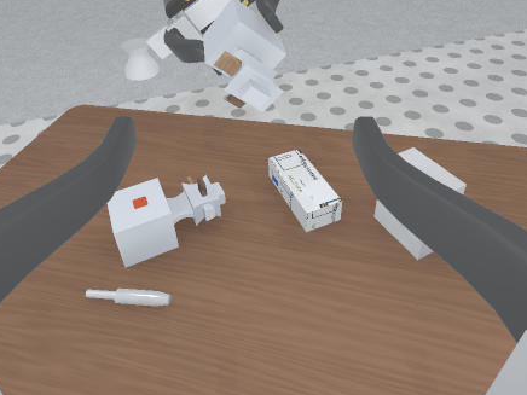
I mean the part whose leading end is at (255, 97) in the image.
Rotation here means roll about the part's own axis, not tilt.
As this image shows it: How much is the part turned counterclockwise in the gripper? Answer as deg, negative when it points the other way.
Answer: 18
